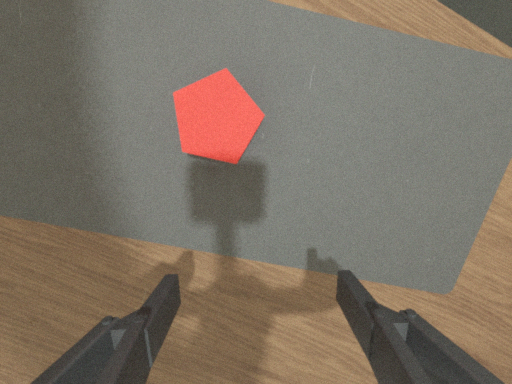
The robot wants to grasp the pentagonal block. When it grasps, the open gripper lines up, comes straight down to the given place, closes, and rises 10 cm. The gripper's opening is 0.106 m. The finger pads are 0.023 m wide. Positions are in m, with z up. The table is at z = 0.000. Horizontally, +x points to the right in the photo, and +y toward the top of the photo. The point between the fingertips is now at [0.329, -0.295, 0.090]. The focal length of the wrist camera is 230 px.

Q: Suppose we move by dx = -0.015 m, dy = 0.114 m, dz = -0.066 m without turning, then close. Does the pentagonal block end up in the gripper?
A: Yes
